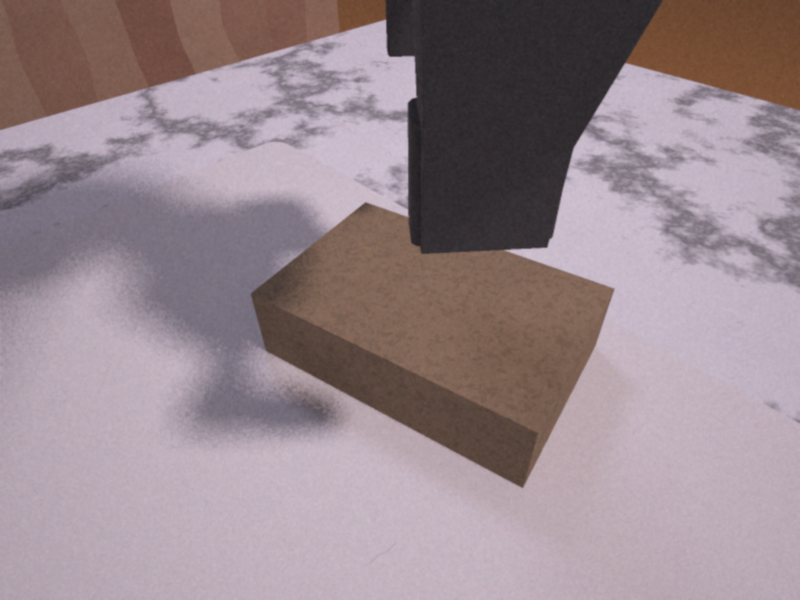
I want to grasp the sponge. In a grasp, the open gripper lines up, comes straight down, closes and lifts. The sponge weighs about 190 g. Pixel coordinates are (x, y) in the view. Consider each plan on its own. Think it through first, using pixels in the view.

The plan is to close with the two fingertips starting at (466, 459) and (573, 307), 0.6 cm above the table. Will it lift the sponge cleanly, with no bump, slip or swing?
Way in: clear.
The fingers overlap it by 2.5 cm from their tips.
Width at the pads: 7.1 cm
Once gripped, the pads press on it about 5° from head-on.
Weight: about 190 g
Center of mass: (431, 321), 3.8 cm horizontally from the middle of where it's gripped
The pads can hold that.
Answer: Yes

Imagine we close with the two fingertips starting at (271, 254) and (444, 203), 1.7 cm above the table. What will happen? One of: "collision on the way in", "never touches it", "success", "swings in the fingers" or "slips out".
Way in: clear.
The fingers overlap it by 1.3 cm from their tips.
They meet a corner or a slope.
That's too steep for friction to hold.
Answer: slips out

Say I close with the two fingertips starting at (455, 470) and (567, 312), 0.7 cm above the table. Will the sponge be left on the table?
Way in: clear.
The fingers overlap it by 2.3 cm from their tips.
Width at the pads: 7.0 cm
Once gripped, the pads press on it head-on.
Weight: about 190 g
Center of mass: (431, 321), 3.8 cm horizontally from the middle of where it's gripped
The pads can hold that.
Answer: No.

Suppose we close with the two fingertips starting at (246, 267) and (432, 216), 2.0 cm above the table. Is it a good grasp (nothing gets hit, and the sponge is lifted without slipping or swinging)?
Way in: clear.
The fingers overlap it by 1.1 cm from their tips.
They meet a corner or a slope.
That's too steep for friction to hold.
Answer: No

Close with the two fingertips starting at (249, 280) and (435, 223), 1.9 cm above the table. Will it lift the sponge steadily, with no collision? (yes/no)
Way in: clear.
The fingers overlap it by 1.1 cm from their tips.
They meet a corner or a slope.
That's too steep for friction to hold.
Answer: no
